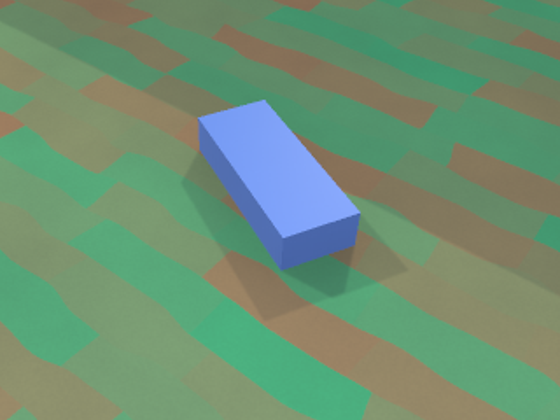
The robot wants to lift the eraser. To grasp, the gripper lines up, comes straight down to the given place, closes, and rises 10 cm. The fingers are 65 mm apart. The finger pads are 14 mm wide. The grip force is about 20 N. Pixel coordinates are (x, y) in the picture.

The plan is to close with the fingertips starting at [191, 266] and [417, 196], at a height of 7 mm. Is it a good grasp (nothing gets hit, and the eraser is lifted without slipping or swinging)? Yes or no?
Yes
